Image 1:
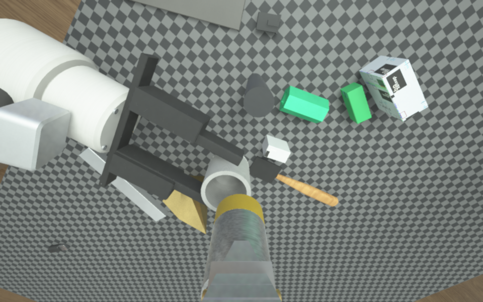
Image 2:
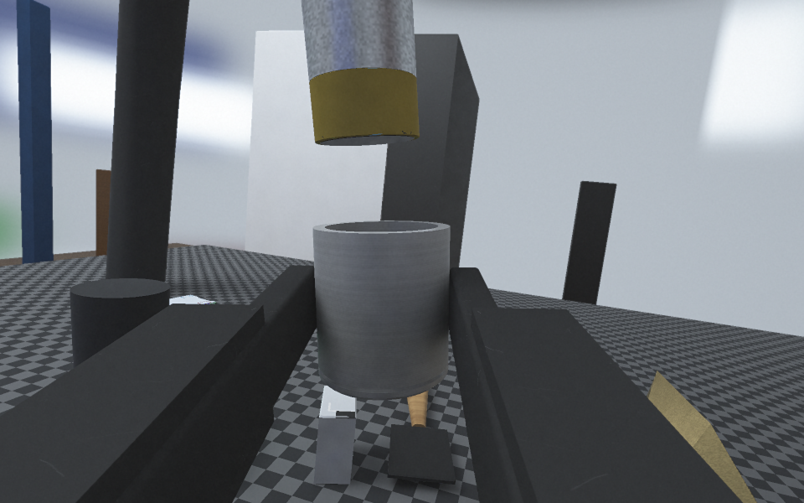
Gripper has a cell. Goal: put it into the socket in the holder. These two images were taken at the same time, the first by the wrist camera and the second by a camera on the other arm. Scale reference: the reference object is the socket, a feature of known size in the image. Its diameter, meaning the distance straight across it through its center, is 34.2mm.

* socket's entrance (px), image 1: (225, 193)
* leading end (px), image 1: (239, 214)
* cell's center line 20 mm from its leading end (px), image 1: (239, 233)
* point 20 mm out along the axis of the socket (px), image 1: (224, 208)
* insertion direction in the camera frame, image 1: [0.00, -0.37, 0.93]
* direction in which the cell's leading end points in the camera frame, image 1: [0.00, -0.32, 0.95]
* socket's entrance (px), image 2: (381, 225)
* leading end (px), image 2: (367, 141)
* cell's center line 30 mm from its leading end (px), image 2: (360, 39)
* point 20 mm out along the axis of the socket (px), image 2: (380, 158)
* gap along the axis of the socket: 26 mm
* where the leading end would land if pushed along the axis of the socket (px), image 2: (369, 223)
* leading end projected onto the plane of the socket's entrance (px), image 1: (239, 193)
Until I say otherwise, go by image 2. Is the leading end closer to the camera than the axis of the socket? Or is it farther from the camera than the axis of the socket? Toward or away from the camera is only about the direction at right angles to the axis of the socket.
farther
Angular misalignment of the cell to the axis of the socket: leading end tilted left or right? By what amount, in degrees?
right, 3.2°
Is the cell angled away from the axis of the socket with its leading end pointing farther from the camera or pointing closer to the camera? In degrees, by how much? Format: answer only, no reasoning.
farther, 1.3°
